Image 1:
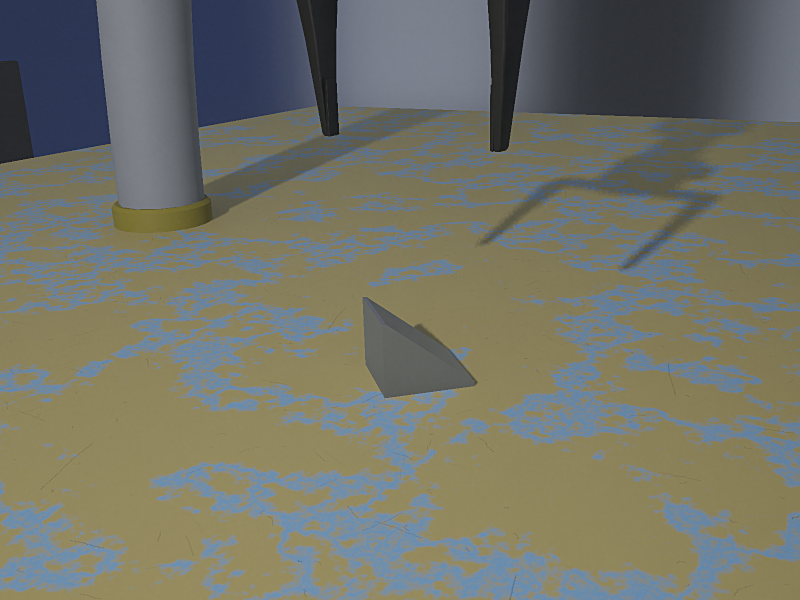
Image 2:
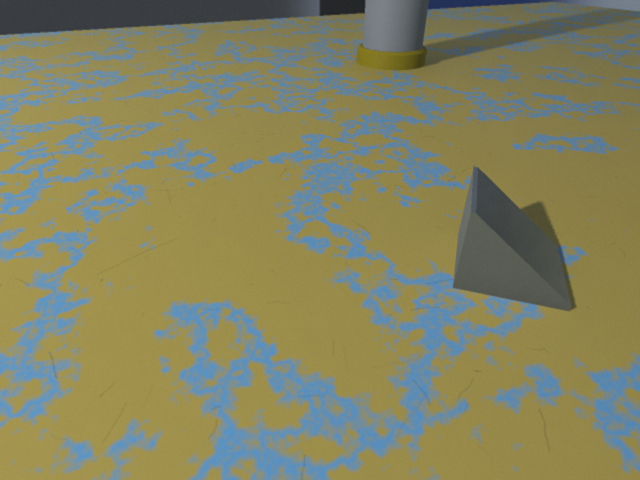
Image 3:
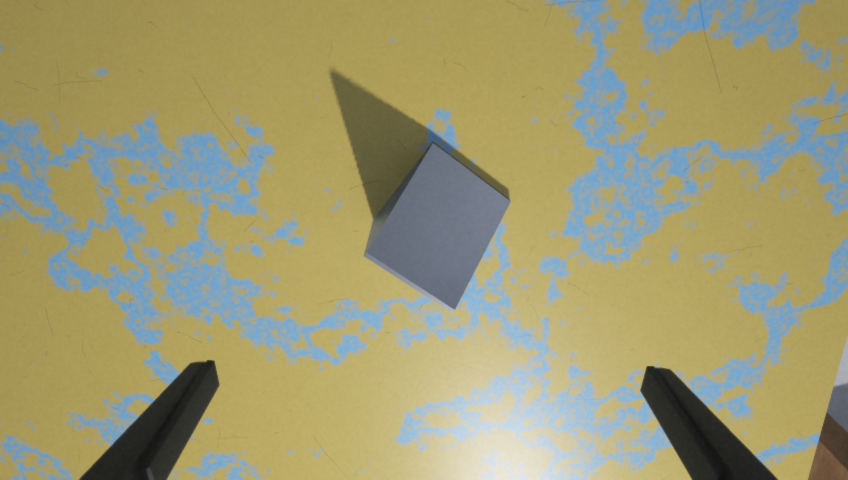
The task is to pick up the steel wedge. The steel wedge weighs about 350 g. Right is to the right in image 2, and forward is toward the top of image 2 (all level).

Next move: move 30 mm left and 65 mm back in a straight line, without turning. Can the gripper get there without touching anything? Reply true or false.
true
